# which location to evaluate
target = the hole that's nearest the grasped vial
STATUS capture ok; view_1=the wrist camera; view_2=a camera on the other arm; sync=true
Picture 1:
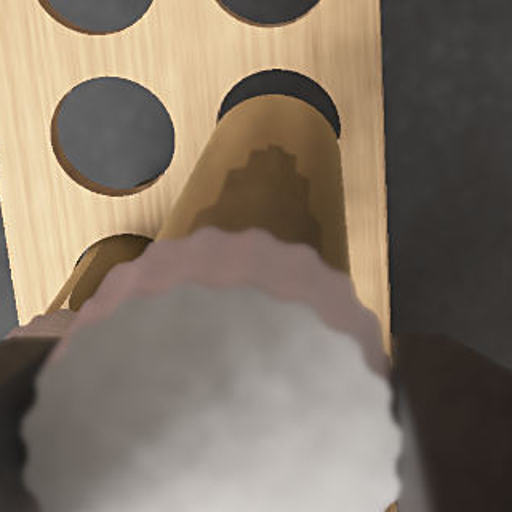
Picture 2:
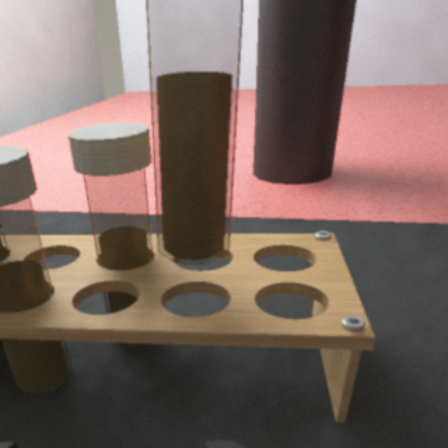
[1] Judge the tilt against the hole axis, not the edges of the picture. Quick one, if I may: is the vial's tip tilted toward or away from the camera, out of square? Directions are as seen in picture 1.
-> Away

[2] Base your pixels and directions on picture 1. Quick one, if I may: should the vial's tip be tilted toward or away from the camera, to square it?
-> Toward
